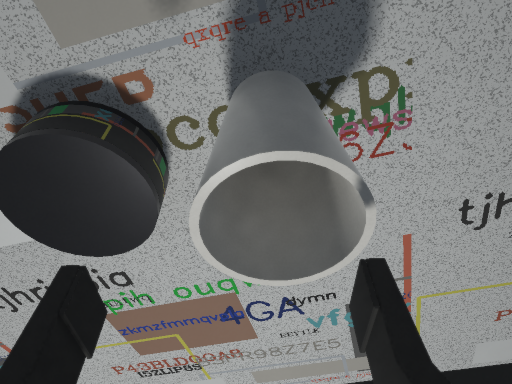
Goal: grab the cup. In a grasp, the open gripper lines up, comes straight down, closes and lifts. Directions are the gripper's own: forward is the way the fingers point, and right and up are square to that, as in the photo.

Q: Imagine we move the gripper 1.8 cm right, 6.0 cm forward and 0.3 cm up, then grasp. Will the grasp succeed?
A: Yes.

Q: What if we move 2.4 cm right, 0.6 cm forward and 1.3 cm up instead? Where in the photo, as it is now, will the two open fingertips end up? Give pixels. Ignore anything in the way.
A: (177, 239) and (442, 232)

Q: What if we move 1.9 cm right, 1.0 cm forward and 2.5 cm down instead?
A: (181, 307) and (391, 302)
